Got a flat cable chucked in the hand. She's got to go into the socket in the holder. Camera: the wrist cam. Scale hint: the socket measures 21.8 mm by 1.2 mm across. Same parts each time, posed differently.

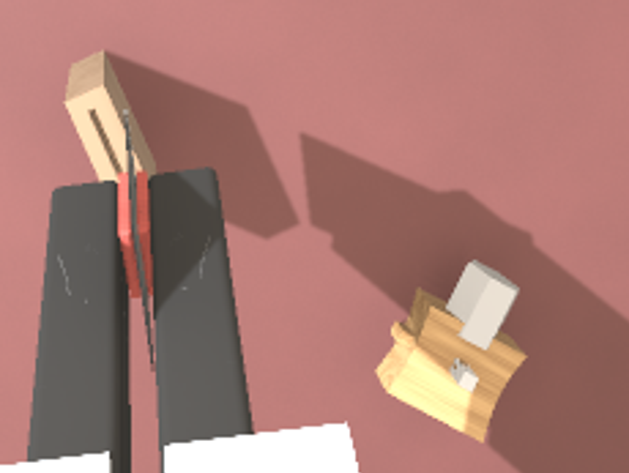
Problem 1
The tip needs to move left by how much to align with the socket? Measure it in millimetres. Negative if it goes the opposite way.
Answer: +3

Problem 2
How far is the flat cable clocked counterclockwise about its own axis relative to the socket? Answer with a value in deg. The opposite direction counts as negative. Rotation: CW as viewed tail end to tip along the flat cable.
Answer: -16

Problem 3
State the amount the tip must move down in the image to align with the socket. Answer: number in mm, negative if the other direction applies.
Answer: +2

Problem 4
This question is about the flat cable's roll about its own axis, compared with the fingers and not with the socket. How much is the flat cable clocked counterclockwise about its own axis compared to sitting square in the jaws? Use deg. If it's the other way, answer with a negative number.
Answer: 0

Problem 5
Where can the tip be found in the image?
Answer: x=133, y=163

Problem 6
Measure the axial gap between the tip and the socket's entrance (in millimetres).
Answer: 9

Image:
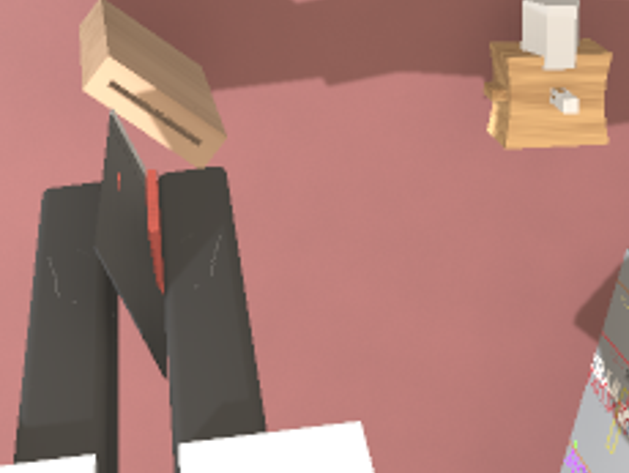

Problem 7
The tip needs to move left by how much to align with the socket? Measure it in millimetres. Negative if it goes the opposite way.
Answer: -5

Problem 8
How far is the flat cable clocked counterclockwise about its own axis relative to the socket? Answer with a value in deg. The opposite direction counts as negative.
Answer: -26

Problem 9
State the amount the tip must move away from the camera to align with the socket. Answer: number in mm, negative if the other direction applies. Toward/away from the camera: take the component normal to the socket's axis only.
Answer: -5

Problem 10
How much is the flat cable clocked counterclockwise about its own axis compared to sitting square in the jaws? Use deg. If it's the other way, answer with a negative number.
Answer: +19

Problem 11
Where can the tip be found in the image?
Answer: x=137, y=156

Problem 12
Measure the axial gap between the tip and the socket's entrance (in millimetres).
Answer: 7
